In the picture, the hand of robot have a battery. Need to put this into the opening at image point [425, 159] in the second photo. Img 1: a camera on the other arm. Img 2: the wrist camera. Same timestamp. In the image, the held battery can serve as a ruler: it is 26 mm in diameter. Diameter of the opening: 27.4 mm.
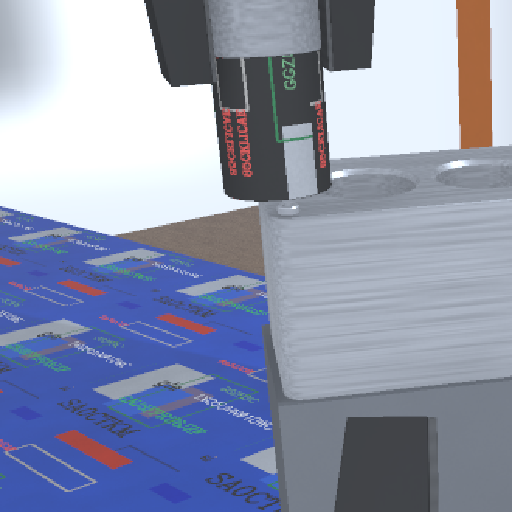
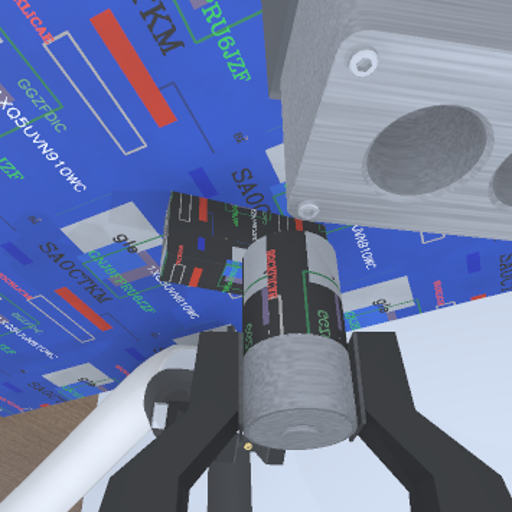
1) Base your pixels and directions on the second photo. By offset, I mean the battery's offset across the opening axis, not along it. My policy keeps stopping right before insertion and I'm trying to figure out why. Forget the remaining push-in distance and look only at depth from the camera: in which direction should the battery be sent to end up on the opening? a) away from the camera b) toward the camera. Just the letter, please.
b
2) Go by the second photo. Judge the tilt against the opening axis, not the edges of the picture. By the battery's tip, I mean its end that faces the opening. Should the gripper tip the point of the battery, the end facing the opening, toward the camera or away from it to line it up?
Toward the camera
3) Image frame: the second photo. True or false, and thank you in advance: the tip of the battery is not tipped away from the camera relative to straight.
False
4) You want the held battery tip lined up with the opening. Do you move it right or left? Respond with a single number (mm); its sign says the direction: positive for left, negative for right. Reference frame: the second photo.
-37.2
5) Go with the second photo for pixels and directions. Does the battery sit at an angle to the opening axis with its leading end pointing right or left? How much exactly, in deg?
left, 1°
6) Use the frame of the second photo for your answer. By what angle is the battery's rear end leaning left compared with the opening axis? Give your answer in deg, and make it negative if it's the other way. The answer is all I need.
-1
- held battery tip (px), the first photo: [278, 189]
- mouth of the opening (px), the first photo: [366, 182]
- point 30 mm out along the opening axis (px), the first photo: [361, 69]
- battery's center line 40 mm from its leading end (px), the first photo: [261, 12]
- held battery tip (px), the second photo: [288, 262]
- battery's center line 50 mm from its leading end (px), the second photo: [300, 431]
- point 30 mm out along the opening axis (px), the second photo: [448, 262]
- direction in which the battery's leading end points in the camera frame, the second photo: [-0.01, -0.86, 0.51]
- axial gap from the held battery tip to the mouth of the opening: 9.3 mm
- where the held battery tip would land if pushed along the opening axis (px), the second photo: [287, 235]
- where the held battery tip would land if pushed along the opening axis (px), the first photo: [281, 227]
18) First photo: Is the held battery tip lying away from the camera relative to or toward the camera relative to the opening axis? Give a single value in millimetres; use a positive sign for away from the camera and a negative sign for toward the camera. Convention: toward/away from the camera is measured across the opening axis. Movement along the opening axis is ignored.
-35.0
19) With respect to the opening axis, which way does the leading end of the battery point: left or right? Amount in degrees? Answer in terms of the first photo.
right, 1°
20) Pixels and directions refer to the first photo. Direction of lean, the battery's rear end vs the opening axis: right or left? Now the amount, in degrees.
left, 1°
